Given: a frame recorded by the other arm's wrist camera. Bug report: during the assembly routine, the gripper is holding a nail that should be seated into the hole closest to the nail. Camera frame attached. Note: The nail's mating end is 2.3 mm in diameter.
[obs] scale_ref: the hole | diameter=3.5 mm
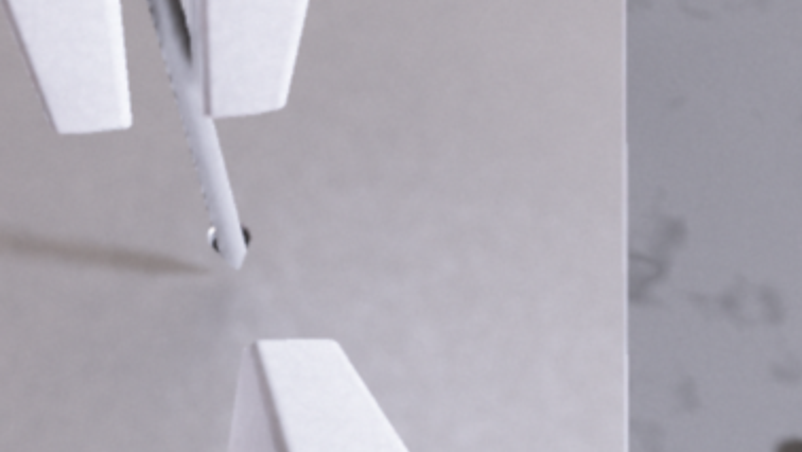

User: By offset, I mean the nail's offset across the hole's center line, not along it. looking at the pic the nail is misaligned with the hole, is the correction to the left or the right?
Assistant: to the left
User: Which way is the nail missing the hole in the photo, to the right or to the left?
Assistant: It's missing it to the right.
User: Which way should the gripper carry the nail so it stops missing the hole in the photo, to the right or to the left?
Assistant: It should carry it to the left.
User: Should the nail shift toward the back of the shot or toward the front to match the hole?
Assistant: Toward the back
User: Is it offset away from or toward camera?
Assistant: Toward
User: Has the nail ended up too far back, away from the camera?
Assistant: No
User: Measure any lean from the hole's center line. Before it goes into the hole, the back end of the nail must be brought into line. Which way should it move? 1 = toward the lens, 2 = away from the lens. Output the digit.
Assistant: 2
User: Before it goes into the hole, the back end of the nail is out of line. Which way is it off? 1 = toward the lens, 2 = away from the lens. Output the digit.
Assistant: 1
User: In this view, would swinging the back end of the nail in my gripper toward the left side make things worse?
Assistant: Yes
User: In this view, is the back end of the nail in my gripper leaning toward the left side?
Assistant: Yes
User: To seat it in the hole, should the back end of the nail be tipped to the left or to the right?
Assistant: right
